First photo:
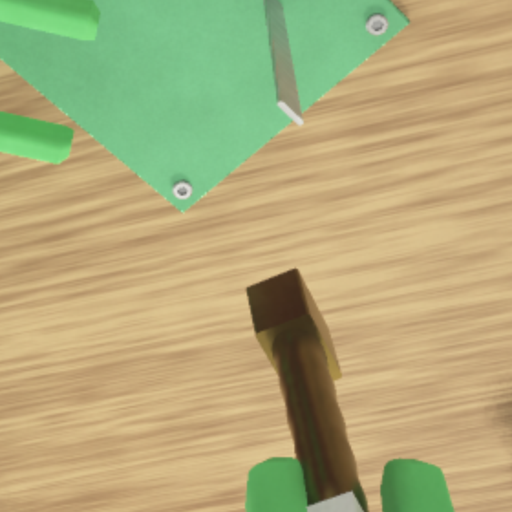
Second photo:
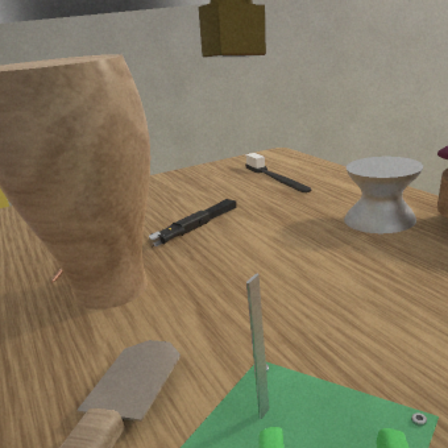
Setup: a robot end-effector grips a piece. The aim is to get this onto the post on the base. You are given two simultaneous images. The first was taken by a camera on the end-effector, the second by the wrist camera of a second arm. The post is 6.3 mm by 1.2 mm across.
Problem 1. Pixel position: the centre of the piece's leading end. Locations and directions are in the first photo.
(287, 308)
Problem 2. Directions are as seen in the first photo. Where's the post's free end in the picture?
(290, 113)
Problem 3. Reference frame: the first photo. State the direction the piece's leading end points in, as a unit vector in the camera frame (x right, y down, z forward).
[-0.06, -0.58, 0.81]
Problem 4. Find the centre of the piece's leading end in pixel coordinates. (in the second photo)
(234, 56)
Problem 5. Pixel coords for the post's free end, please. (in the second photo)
(252, 278)
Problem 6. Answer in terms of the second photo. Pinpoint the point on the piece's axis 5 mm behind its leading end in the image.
(233, 29)
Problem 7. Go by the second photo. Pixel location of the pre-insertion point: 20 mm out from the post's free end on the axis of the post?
(247, 214)
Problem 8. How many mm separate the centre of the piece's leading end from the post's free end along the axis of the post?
57.8 mm
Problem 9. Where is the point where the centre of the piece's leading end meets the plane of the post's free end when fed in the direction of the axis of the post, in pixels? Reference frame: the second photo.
(254, 285)
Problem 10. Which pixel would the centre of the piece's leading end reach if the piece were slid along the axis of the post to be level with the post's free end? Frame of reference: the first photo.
(265, 109)
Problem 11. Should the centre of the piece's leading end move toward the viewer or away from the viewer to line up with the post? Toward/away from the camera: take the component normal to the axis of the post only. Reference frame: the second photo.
Away
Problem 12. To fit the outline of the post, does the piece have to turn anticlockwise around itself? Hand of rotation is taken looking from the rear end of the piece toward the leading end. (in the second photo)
Yes
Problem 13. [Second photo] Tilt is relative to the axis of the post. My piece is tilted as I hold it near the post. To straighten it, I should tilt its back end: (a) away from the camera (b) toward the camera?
b
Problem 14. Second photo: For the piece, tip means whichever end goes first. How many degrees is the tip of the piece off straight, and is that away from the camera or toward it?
6°, toward the camera
